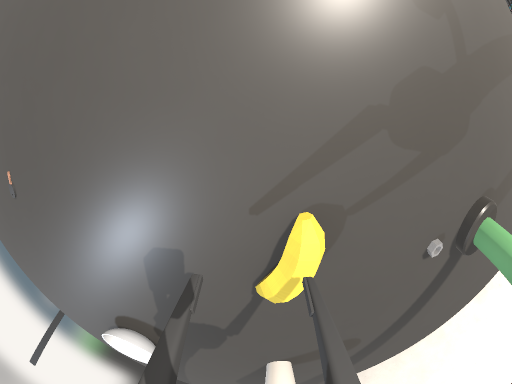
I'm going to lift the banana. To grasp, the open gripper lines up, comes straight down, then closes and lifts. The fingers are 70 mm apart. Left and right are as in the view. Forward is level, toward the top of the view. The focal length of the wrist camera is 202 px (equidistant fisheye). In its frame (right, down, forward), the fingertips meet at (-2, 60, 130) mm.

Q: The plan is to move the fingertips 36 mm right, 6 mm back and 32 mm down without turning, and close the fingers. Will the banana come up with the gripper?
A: Yes
